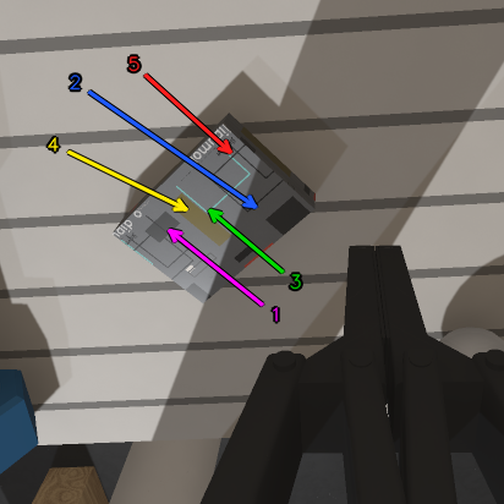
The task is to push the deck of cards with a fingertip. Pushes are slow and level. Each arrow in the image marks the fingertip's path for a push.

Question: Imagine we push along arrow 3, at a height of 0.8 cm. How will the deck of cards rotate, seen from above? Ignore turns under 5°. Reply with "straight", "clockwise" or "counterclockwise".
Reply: straight
